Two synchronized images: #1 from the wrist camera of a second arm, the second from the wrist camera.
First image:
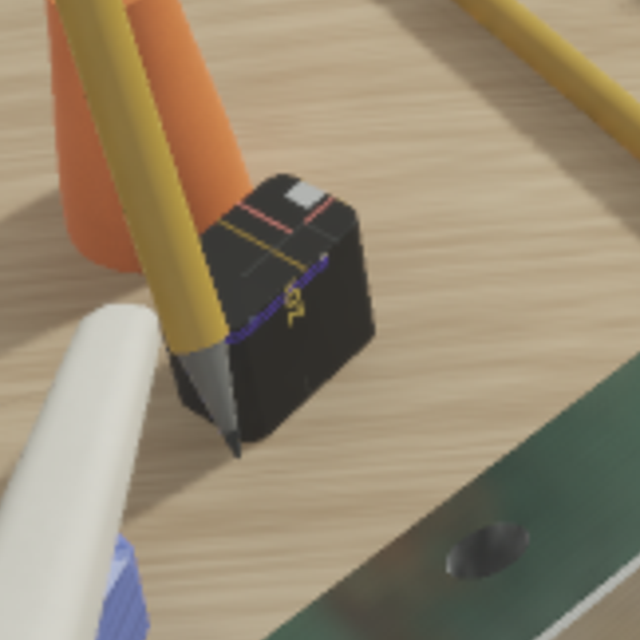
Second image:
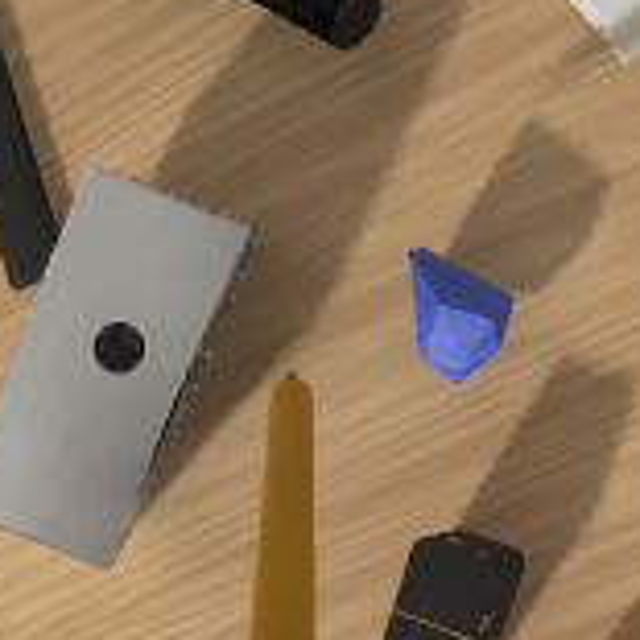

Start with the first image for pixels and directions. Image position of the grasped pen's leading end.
(238, 458)

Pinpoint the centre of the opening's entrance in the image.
(487, 551)

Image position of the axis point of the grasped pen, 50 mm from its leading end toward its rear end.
(107, 61)

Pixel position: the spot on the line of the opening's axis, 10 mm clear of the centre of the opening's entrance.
(455, 480)

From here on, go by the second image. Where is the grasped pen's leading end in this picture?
(292, 371)

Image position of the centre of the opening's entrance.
(119, 348)

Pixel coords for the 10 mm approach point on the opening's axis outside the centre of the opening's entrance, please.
(110, 353)

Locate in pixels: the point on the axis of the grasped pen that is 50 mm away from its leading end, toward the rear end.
(288, 473)

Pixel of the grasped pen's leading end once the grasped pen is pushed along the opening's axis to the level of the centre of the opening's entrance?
(293, 365)

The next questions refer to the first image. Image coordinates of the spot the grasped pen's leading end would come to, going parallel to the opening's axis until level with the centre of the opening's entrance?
(275, 530)

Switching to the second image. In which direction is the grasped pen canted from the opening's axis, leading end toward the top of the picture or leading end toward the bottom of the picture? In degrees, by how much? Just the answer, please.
up, 10 deg

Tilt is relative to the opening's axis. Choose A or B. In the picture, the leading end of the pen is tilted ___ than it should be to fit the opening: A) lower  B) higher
B

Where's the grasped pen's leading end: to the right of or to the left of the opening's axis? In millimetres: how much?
right, 33 mm

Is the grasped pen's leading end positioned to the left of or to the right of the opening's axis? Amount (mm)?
right, 33 mm

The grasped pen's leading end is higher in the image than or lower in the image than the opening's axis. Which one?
lower

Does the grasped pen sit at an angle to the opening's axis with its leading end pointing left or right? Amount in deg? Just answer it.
0 deg

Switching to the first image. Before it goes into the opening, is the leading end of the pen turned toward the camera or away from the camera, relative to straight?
toward

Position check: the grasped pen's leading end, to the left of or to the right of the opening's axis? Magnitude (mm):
left, 21 mm

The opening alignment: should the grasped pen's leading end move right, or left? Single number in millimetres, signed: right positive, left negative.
21
